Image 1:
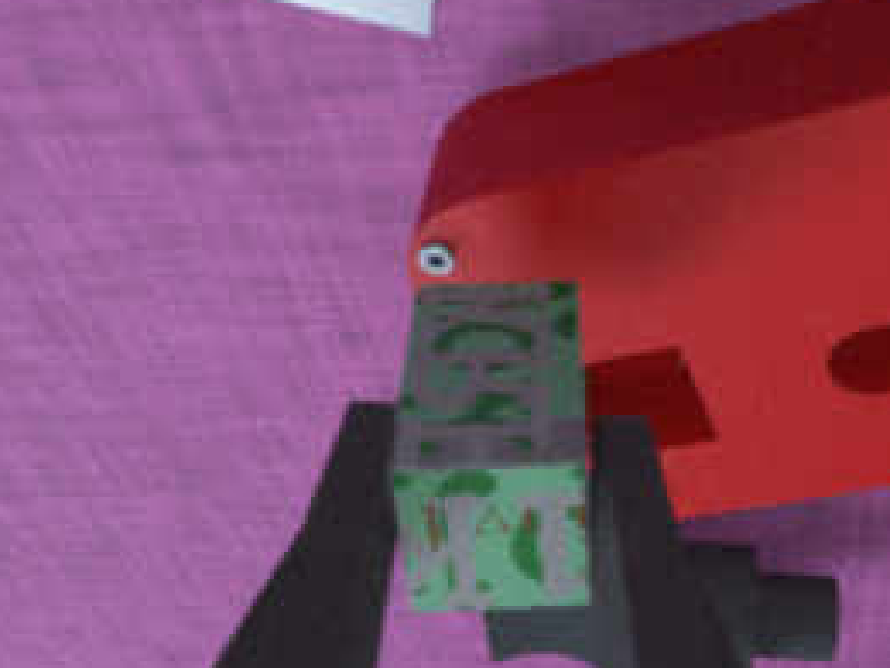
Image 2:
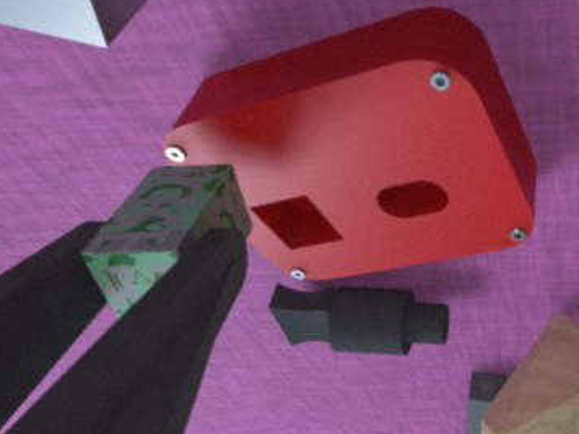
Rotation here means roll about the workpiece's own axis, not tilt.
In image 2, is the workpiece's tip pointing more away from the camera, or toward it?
away
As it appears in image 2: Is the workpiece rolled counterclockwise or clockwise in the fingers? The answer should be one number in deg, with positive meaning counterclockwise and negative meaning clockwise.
6
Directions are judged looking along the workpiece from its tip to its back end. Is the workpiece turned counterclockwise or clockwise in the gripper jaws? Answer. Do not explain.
clockwise
